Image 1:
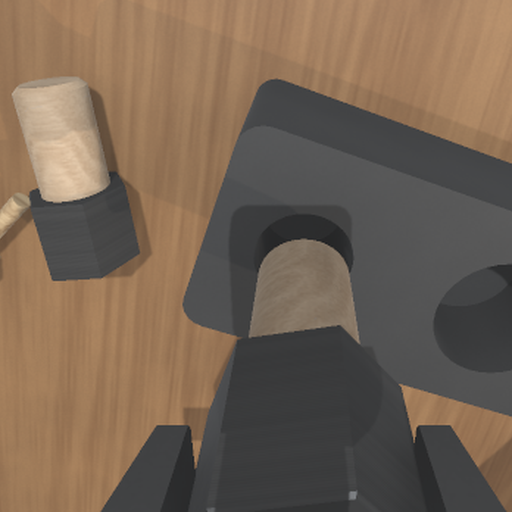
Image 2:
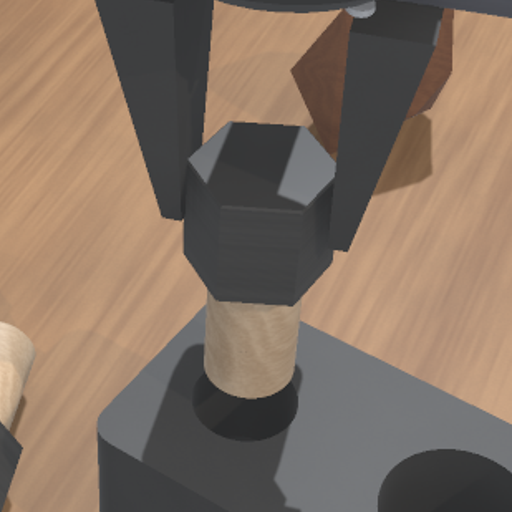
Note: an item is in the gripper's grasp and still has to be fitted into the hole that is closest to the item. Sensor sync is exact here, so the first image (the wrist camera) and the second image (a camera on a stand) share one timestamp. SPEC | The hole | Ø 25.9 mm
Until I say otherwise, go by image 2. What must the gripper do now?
It's lined up and straight, so push it straight in.
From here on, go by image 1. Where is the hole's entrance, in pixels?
(303, 258)
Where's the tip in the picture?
(303, 274)
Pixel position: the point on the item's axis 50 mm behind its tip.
(303, 478)
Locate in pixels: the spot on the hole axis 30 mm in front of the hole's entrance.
(303, 340)
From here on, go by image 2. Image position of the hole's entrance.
(245, 399)
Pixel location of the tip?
(248, 369)
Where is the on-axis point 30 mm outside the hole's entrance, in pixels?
(251, 312)
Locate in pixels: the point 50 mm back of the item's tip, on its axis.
(260, 211)
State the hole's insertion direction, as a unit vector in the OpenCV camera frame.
[-0.02, 0.73, 0.68]
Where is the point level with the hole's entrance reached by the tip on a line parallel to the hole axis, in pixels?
(246, 395)
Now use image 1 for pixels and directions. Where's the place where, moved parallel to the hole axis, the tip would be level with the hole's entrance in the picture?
(303, 253)
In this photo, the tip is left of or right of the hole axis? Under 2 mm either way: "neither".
neither
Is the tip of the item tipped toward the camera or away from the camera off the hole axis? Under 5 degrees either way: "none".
none
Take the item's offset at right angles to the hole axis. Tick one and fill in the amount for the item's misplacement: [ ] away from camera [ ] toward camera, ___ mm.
Toward camera, 1.5 mm
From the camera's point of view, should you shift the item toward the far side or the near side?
The far side
